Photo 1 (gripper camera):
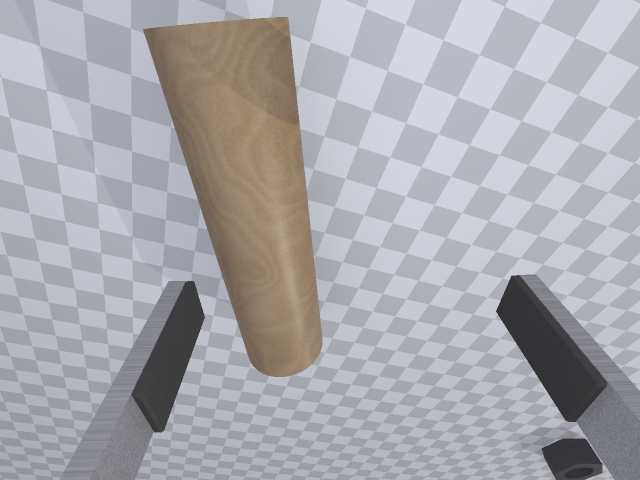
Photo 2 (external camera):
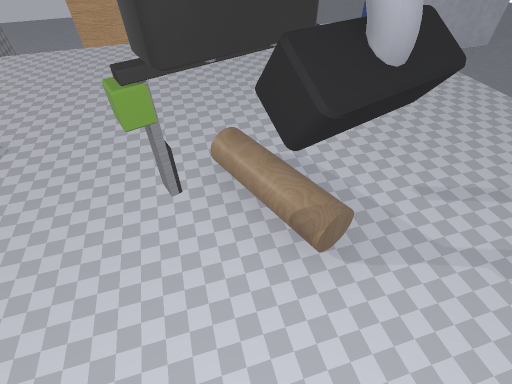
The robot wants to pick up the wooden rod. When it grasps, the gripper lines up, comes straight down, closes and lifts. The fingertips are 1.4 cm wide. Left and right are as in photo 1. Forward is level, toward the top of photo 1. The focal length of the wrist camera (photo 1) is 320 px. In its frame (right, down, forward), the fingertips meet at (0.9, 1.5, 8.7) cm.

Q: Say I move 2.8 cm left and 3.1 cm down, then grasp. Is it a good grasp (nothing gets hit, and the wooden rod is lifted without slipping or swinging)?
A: Yes
